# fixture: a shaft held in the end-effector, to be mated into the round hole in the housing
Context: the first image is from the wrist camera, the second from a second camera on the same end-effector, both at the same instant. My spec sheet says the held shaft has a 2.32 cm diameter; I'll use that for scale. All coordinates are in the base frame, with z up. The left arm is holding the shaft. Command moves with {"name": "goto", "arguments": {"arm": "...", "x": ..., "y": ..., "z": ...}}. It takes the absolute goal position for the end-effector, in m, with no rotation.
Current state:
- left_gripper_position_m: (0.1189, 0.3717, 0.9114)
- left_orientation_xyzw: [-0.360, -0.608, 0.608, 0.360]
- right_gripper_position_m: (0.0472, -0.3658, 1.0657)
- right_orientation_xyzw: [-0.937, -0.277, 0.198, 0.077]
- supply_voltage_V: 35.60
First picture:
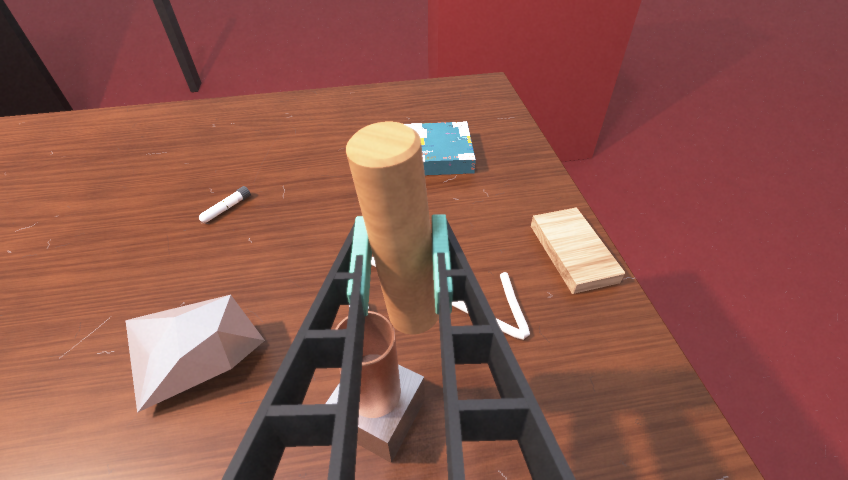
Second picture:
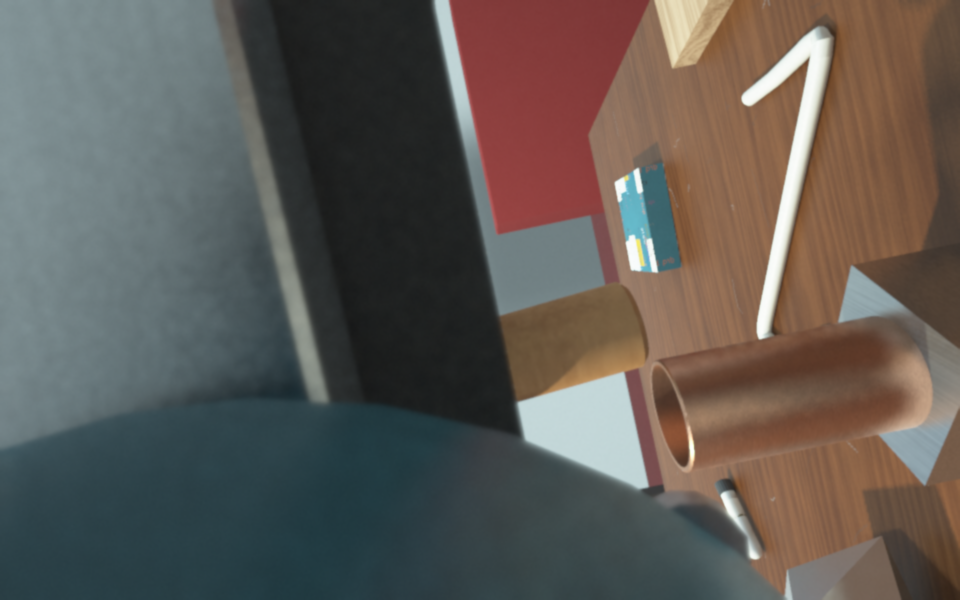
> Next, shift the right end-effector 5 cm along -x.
{"name": "goto", "arguments": {"arm": "right", "x": -0.0028, "y": -0.3658, "z": 1.0657}}
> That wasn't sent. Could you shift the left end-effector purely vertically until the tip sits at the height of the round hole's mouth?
{"name": "goto", "arguments": {"arm": "left", "x": 0.1189, "y": 0.3717, "z": 0.9093}}
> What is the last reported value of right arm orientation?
[-0.937, -0.277, 0.198, 0.077]
